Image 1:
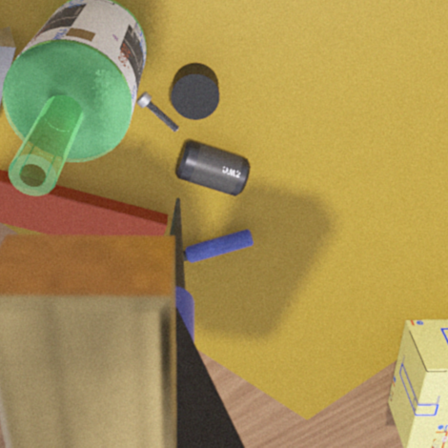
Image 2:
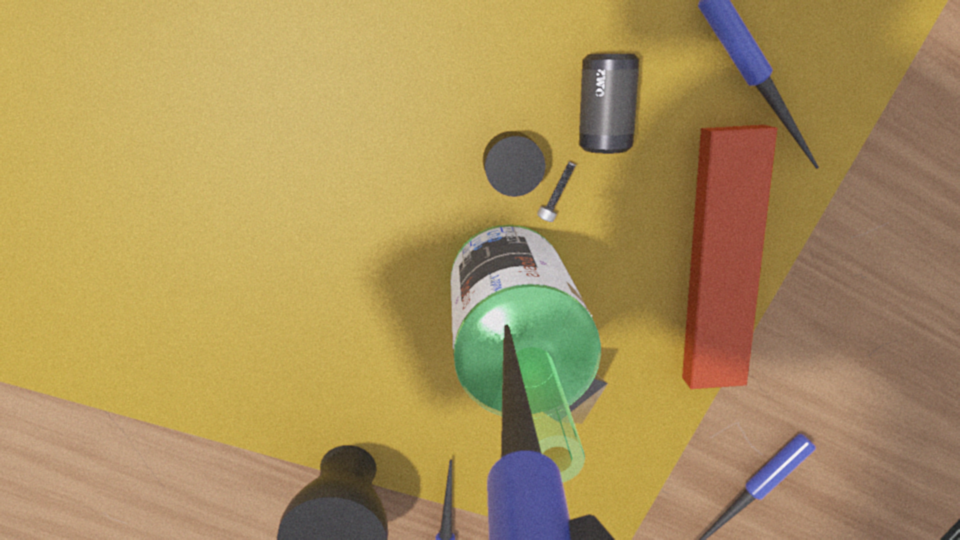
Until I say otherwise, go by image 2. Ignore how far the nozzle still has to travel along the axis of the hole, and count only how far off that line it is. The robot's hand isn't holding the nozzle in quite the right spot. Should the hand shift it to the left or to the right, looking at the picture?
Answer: It should shift it to the right.

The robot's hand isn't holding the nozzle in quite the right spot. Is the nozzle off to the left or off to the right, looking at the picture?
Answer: It's off to the left.

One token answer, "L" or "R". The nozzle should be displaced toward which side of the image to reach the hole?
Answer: R

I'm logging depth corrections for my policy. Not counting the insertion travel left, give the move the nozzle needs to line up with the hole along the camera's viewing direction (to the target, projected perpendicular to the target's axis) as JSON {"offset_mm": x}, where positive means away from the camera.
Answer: {"offset_mm": 43}

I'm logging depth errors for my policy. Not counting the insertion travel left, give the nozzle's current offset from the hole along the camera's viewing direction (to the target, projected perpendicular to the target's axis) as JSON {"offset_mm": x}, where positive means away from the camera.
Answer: {"offset_mm": -43}

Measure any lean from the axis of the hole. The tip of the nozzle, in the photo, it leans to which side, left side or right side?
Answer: right

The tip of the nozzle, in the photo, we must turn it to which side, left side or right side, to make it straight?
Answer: left

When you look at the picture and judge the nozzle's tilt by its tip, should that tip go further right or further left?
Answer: The tip should go further left.
